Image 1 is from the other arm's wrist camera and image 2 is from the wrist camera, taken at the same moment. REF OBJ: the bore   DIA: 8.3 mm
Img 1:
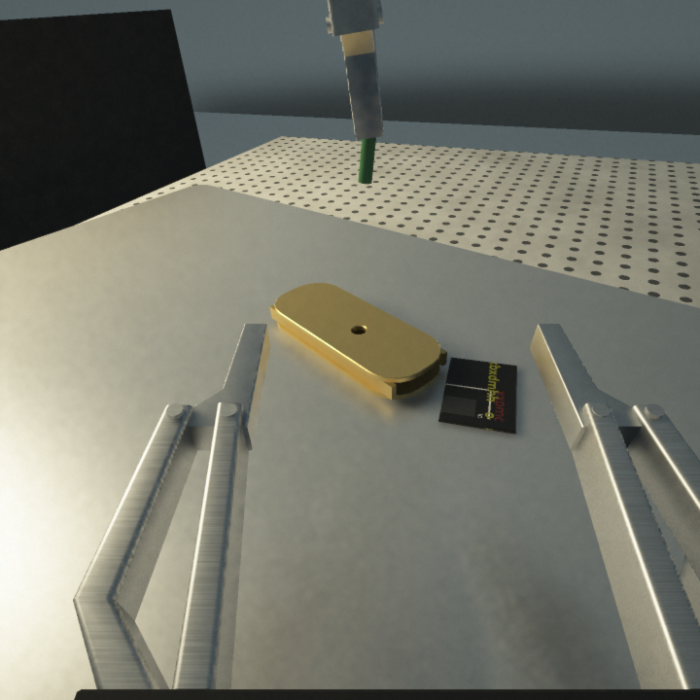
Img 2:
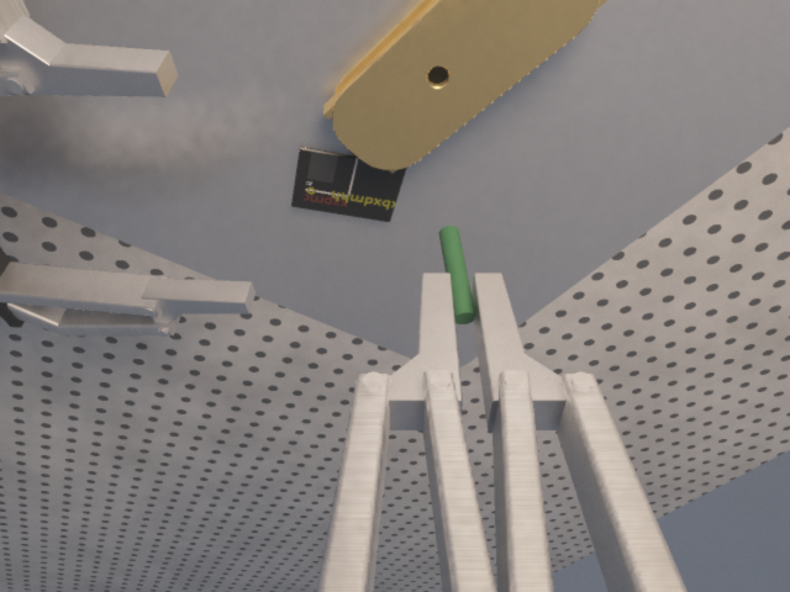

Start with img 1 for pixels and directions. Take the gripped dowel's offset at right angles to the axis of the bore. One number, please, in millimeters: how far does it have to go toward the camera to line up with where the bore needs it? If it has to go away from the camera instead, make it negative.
-3.7 mm
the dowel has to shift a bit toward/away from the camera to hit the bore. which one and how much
away, 3.7 mm
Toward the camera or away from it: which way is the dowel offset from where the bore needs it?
Toward
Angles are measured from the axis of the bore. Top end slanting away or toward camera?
away
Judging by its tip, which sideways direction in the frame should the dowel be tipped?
Right
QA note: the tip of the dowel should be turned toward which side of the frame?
Right
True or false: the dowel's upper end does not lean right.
false
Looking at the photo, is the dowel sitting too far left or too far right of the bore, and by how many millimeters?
Too far right, 5.9 mm
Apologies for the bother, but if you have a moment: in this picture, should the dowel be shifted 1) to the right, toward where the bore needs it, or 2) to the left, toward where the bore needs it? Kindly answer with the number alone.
2
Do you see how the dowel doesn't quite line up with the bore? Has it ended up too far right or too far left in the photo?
It's ended up too far right.
